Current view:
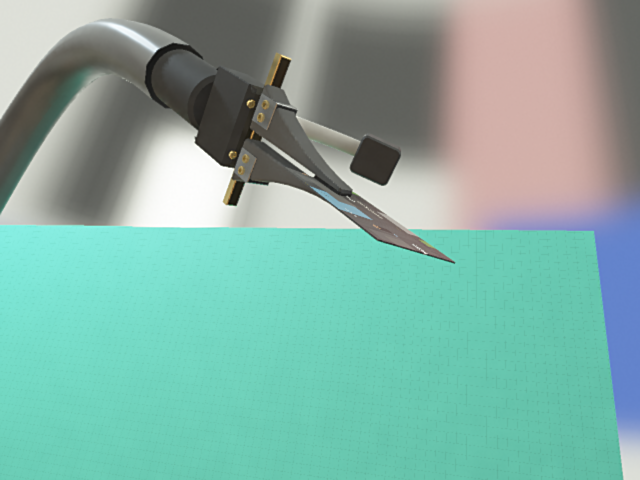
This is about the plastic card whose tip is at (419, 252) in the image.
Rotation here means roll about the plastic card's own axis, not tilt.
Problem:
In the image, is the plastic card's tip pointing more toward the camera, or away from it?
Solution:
toward

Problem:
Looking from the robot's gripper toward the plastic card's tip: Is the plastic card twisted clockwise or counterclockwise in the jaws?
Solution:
counterclockwise
